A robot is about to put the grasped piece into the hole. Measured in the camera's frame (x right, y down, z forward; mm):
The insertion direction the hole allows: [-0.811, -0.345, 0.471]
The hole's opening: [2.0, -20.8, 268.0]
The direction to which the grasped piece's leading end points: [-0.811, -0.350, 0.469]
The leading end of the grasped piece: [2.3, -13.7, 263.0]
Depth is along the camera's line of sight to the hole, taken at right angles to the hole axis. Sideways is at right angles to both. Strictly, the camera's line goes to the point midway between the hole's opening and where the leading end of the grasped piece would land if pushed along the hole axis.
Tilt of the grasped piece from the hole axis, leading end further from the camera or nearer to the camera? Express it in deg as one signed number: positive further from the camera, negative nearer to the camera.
0

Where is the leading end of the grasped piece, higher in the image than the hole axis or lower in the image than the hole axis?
Lower

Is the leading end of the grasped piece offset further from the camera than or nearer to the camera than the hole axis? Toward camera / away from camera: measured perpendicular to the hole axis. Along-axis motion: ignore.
Nearer
